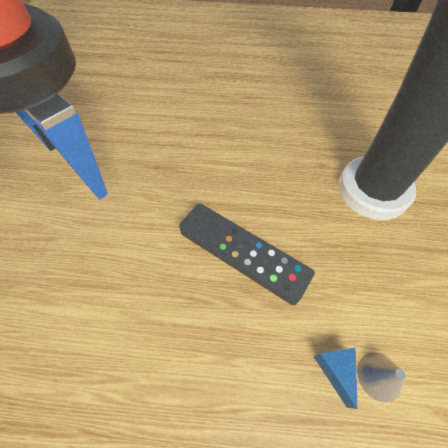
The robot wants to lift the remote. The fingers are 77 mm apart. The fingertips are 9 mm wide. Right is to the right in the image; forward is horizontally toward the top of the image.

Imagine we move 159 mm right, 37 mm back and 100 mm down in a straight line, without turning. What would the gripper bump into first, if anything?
The remote
